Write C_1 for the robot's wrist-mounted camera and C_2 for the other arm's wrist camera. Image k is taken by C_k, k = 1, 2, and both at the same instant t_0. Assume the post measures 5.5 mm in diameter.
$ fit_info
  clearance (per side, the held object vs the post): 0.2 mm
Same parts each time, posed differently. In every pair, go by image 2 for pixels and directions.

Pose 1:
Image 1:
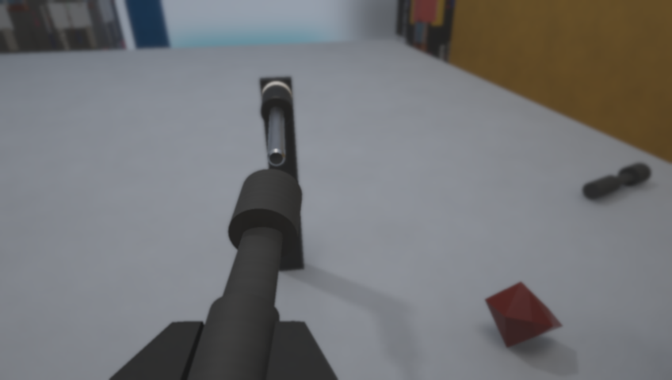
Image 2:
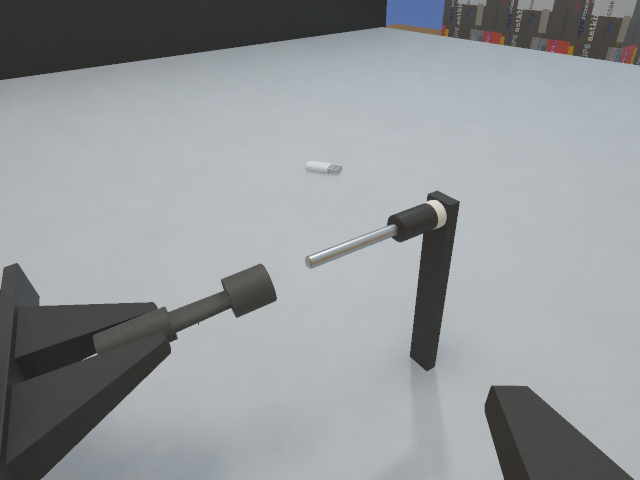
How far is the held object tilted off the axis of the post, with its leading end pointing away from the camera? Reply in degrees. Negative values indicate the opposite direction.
-11
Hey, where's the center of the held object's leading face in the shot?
(268, 282)
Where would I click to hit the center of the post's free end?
(307, 263)
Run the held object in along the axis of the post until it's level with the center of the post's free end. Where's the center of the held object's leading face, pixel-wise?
(306, 267)

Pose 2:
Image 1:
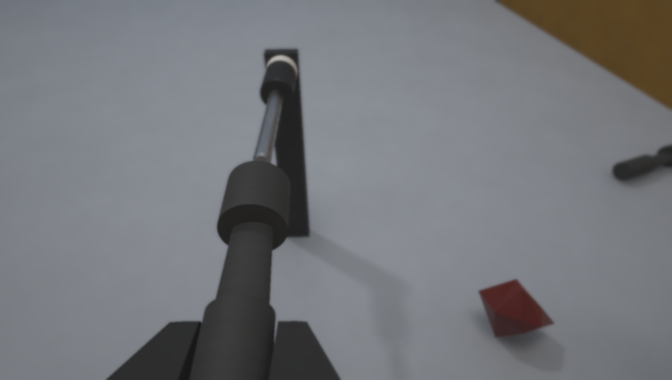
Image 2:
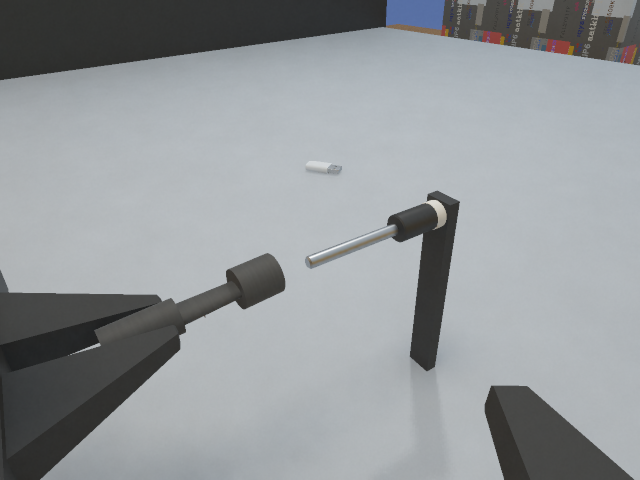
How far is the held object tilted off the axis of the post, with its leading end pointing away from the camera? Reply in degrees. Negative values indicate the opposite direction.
0
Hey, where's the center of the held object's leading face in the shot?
(274, 272)
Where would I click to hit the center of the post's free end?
(307, 263)
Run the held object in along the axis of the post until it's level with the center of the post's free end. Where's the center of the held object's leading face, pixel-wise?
(309, 259)

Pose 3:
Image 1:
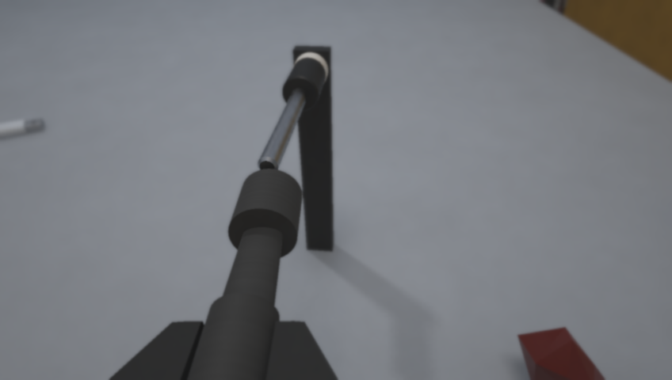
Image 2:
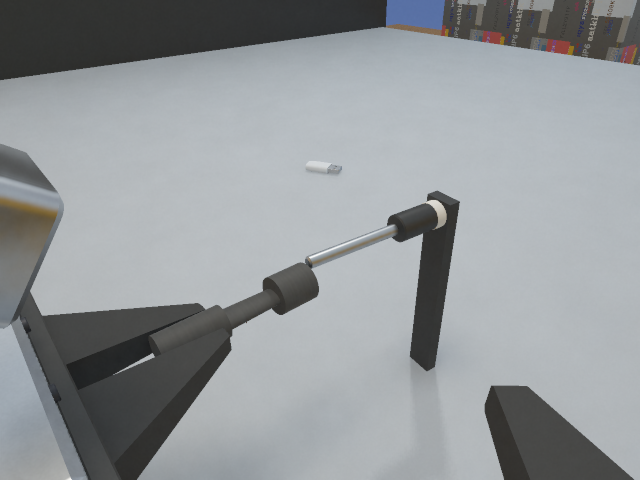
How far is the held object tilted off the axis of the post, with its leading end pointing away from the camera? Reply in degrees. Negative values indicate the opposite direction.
5
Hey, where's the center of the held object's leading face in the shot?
(307, 280)
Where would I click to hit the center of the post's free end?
(307, 263)
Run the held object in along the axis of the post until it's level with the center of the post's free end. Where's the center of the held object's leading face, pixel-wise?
(309, 279)

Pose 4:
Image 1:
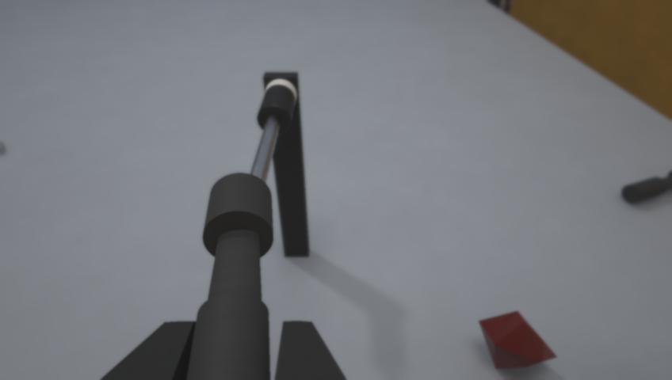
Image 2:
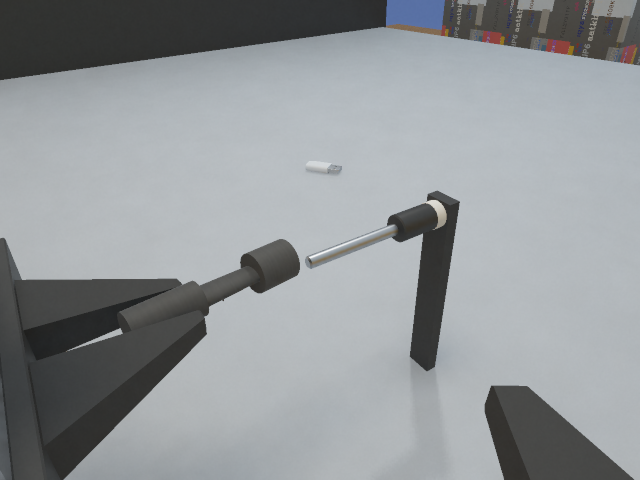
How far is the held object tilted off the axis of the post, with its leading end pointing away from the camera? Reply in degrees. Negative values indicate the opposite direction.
9
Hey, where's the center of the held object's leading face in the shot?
(287, 257)
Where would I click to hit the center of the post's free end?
(307, 263)
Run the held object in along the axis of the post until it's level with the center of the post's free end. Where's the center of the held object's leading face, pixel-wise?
(305, 251)

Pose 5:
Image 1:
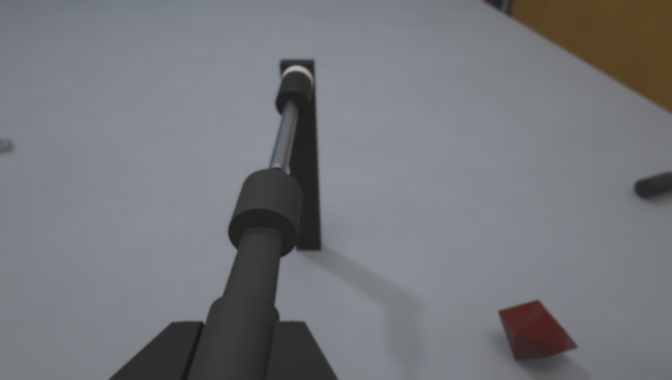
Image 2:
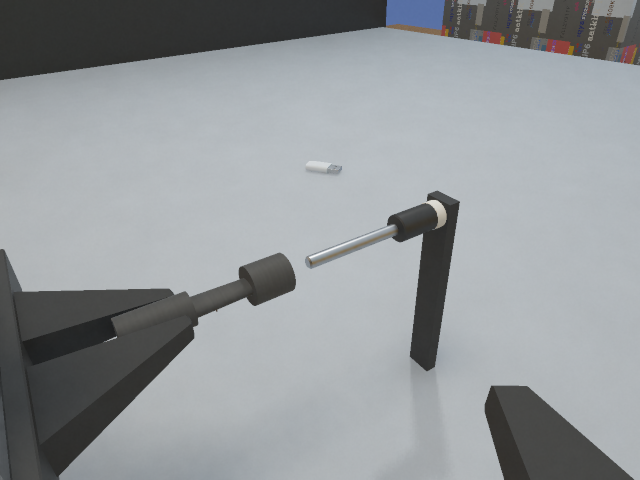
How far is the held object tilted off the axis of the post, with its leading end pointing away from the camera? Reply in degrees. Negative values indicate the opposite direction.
0
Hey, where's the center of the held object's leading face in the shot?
(285, 271)
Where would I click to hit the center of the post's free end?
(307, 263)
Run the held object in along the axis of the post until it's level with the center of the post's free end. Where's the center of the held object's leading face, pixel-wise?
(307, 263)

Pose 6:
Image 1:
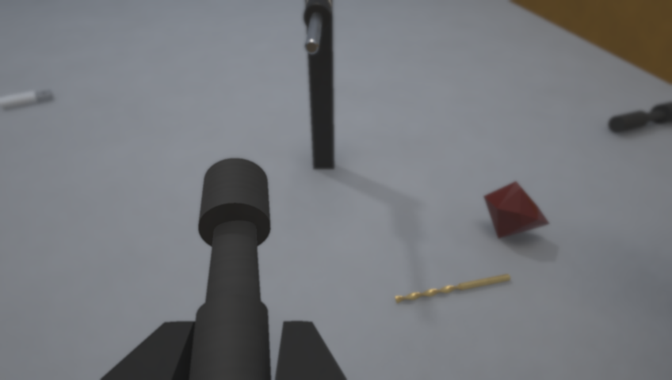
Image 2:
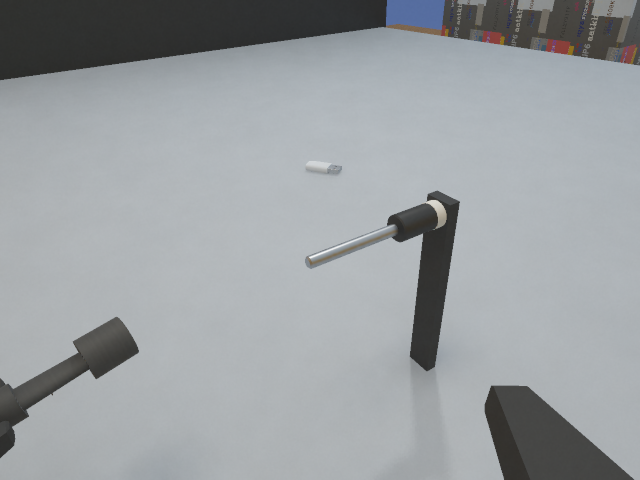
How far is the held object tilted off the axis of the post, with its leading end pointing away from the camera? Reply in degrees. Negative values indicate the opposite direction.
4
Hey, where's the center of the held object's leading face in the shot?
(127, 334)
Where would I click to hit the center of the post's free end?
(307, 263)
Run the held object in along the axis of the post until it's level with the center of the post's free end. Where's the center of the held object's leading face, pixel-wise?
(289, 271)
